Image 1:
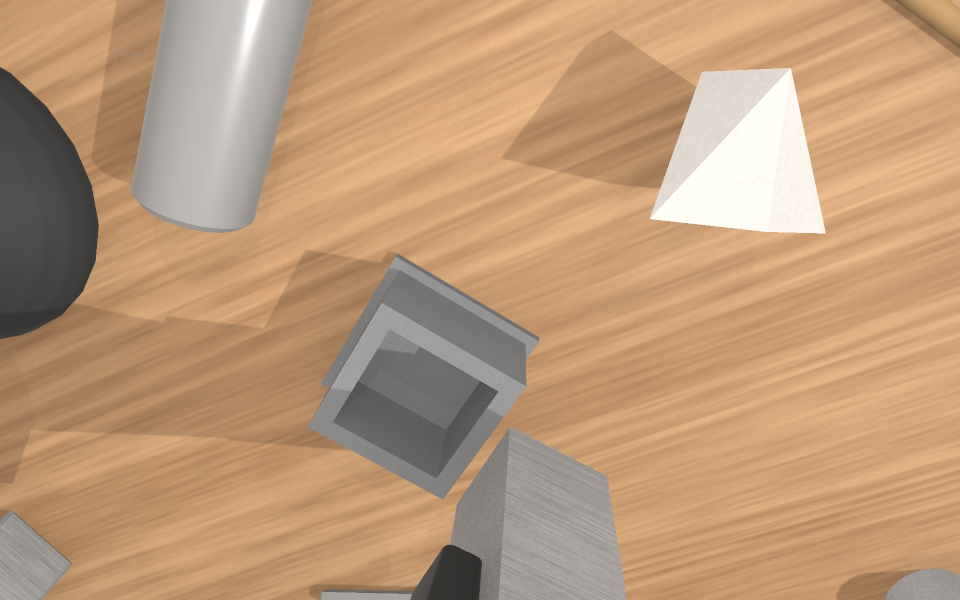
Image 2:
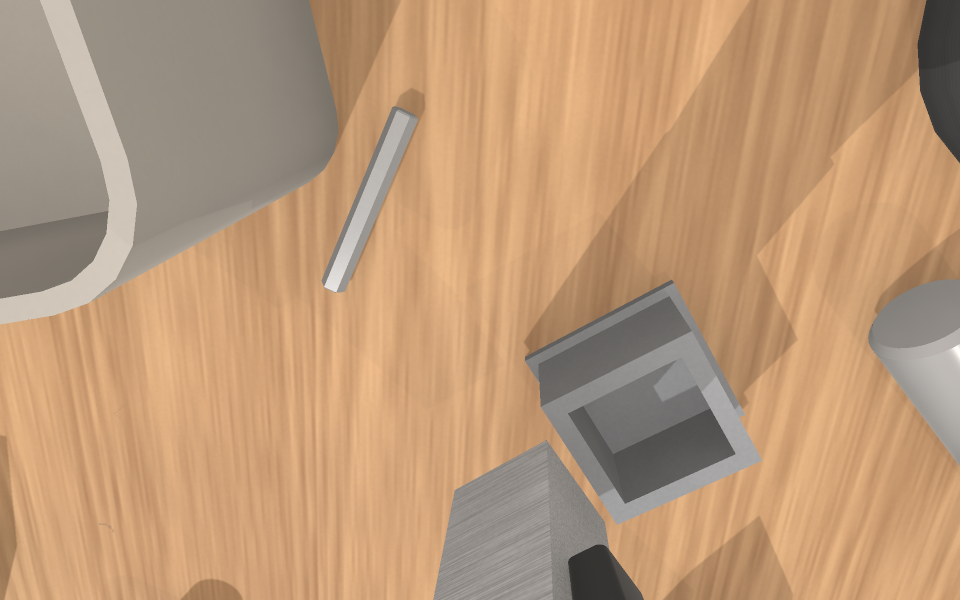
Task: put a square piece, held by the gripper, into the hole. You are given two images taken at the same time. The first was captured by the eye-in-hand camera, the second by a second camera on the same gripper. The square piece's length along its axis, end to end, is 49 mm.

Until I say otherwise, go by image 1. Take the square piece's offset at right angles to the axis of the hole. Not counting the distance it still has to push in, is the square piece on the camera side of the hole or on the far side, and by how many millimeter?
On the far side, 11.3 mm.
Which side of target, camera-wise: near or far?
Far.
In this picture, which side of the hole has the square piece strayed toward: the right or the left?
It has strayed toward the right.
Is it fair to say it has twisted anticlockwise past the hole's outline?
Yes
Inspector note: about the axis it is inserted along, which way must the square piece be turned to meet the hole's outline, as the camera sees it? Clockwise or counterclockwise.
clockwise
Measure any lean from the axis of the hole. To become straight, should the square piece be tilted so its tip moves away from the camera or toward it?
It should be tilted so its tip moves away from the camera.
